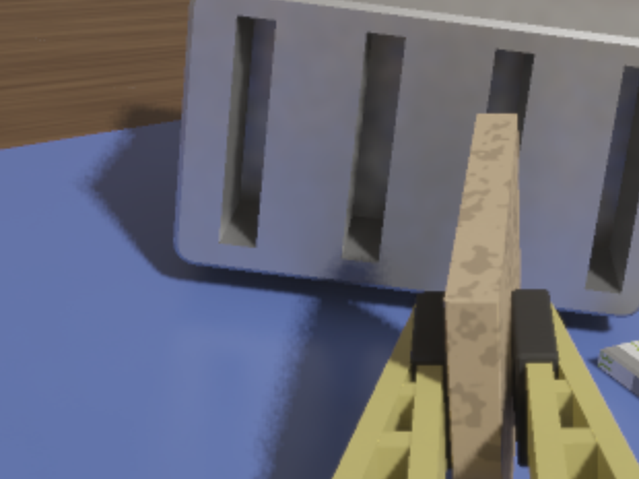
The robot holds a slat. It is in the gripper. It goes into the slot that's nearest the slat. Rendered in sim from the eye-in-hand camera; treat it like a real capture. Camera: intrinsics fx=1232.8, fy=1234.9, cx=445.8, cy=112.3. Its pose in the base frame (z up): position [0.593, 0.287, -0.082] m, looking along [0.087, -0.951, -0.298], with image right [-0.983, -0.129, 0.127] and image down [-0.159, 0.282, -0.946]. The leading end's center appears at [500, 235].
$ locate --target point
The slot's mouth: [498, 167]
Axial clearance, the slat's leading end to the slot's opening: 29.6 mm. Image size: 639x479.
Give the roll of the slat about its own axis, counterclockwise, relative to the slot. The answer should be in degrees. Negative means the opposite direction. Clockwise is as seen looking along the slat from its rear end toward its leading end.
+9
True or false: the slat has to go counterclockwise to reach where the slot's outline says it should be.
False.
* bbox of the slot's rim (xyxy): [463, 48, 534, 278]
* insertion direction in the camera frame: [0.02, -0.30, 0.95]
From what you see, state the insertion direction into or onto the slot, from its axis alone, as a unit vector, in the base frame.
[0.11, -0.99, 0.00]
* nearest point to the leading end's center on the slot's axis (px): [501, 227]
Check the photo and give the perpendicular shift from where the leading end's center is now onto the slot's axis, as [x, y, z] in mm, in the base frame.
[0.0, 0.0, 1.6]
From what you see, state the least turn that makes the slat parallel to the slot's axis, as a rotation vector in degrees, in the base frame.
[7, 1, 3]
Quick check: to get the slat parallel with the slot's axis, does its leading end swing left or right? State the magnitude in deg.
left, 5°
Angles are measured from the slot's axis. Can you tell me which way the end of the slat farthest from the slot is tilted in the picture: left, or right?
Left
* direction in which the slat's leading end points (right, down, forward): [0.09, -0.40, 0.91]
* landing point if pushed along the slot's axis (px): [496, 174]
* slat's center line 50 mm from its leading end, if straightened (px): [509, 387]
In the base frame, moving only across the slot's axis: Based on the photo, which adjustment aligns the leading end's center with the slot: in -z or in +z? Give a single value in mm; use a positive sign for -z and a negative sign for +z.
-1.6
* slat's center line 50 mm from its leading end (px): [480, 422]
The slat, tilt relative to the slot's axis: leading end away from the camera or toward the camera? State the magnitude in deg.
toward, 6°
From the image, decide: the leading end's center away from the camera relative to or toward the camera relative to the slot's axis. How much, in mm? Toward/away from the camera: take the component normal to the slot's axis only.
away, 1.5 mm
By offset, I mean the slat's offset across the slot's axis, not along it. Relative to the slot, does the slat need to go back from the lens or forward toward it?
Forward toward the lens, 1.5 mm.
